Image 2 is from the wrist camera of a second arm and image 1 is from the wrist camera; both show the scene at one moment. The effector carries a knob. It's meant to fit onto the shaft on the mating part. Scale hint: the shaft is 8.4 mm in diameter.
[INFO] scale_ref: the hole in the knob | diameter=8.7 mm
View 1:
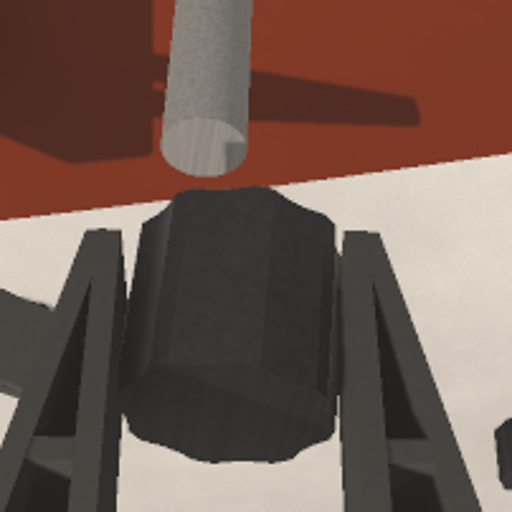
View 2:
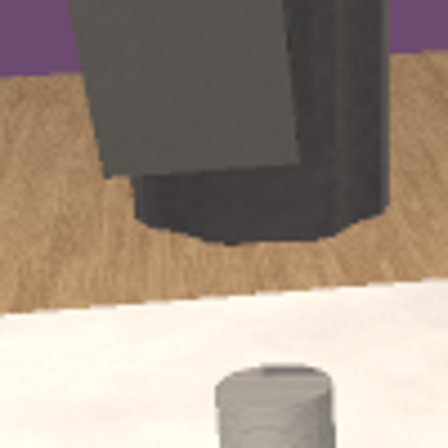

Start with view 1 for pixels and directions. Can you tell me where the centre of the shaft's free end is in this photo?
(203, 148)

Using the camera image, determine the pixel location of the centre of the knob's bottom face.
(242, 245)

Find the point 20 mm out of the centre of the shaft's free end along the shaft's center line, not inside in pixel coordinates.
(192, 315)

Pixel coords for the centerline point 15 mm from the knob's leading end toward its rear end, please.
(226, 389)

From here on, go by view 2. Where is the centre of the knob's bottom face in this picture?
(259, 203)

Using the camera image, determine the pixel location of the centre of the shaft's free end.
(273, 385)

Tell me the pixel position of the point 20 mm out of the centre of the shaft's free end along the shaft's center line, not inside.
(254, 110)

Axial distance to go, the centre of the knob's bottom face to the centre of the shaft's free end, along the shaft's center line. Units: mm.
12 mm

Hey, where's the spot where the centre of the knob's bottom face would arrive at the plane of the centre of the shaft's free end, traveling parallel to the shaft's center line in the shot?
(271, 365)

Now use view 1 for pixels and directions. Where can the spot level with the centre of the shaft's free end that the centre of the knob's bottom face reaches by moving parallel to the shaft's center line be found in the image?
(245, 145)

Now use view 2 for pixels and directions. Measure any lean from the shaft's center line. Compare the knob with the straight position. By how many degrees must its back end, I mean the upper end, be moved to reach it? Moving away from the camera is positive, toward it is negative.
+3.5°

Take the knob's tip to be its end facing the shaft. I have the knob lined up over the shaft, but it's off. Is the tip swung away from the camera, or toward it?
Away from the camera.

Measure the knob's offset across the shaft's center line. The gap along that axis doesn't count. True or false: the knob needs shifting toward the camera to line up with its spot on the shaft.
True

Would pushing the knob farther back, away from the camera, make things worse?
Yes
